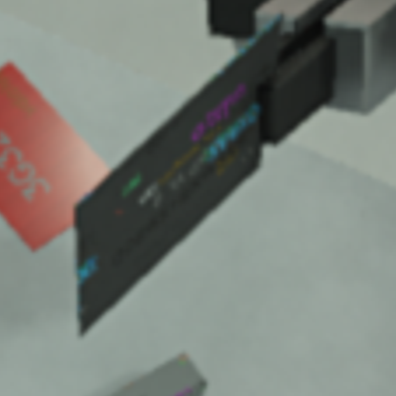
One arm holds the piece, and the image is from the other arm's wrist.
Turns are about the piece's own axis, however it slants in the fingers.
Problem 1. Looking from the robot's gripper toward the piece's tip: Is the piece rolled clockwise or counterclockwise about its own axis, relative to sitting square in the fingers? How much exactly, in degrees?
counterclockwise, 18°
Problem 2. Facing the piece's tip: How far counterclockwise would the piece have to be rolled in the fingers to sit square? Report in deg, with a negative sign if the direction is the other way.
18
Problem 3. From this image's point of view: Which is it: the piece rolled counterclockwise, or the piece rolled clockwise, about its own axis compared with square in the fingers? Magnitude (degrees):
clockwise, 18°
